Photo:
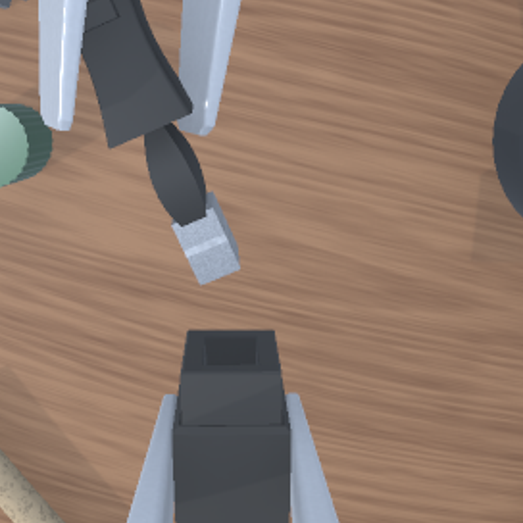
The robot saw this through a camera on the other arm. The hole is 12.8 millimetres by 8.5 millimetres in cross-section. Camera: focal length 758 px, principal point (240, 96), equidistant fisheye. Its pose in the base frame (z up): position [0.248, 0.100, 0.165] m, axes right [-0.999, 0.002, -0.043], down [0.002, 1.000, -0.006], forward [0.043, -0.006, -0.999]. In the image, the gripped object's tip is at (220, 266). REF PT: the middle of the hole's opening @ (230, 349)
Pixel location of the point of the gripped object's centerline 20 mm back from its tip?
(169, 157)
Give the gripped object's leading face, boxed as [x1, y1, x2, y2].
[201, 248, 240, 285]
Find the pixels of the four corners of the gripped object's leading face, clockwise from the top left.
(202, 263), (238, 248), (240, 269), (201, 285)
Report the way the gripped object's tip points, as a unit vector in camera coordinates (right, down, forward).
[0.40, 0.91, 0.11]
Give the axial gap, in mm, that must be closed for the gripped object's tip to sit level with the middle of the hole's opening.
13.4 mm
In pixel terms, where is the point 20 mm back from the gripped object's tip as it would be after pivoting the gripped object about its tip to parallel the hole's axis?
(219, 145)
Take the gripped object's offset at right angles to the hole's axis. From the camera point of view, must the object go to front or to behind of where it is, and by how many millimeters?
To front, 3.5 mm
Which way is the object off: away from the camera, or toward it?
away
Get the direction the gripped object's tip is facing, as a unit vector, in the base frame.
[-0.39, 0.91, -0.14]
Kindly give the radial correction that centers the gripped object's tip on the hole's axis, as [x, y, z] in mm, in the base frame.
[-1.8, 0.2, 3.4]
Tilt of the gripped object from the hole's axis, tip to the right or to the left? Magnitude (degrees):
23 degrees right
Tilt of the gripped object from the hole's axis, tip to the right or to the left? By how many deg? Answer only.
23 degrees right
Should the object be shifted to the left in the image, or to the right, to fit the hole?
It should be shifted to the right.
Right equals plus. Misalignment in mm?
-1.6 mm
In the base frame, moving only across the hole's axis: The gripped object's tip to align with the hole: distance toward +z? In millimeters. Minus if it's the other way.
+3.4
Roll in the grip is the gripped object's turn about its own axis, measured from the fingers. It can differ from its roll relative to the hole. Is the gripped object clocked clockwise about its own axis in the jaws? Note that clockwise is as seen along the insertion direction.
yes
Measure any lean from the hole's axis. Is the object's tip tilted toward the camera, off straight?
No.
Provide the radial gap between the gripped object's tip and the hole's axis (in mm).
3.8
